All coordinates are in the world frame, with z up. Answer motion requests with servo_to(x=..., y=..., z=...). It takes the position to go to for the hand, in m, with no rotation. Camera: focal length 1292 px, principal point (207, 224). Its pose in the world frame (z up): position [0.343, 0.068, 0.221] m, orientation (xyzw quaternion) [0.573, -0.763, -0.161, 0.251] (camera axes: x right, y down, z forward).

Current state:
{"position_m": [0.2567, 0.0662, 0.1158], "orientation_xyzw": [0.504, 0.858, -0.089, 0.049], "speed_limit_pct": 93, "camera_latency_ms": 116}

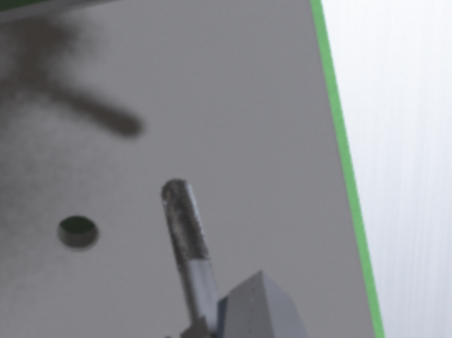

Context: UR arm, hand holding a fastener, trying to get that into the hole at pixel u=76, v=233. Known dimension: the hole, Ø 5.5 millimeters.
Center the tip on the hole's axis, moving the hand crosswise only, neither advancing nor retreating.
servo_to(x=0.2461, y=0.0820, z=0.1136)
